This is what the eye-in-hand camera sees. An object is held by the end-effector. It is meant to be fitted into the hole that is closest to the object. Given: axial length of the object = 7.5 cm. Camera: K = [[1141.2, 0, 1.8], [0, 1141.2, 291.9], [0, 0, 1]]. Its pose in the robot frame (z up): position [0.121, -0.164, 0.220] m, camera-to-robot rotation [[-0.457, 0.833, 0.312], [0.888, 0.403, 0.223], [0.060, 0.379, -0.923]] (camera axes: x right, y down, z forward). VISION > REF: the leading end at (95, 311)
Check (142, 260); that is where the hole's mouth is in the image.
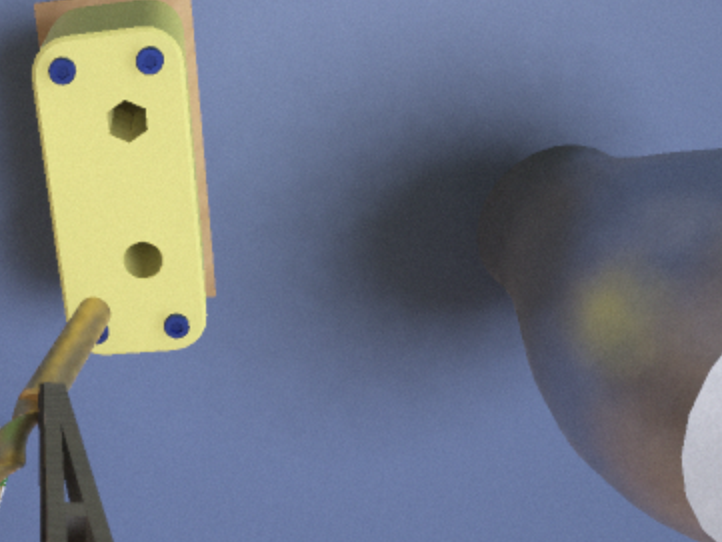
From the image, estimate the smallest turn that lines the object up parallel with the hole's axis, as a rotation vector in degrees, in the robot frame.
[-9, -4, 0]
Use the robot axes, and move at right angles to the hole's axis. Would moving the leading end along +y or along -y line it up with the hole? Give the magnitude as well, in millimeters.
+y, 5.6 mm
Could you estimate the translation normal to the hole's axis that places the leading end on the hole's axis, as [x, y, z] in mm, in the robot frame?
[-4.3, 5.6, 1.5]
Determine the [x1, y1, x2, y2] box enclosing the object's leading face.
[81, 298, 108, 323]
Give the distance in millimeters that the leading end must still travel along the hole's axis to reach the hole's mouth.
20.0 mm
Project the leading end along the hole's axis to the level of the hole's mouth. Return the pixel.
(102, 264)
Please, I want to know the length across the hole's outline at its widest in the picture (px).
39 px
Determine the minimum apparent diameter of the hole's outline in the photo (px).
36 px
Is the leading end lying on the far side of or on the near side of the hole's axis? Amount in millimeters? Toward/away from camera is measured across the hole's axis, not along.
Far side, 1.8 mm
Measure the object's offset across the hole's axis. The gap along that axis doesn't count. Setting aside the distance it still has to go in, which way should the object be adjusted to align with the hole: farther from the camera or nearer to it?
Nearer
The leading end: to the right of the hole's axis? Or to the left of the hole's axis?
Left
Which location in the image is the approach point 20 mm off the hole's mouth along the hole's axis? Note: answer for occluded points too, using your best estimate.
(138, 307)
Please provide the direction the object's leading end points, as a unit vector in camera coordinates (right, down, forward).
[0.32, -0.38, 0.87]
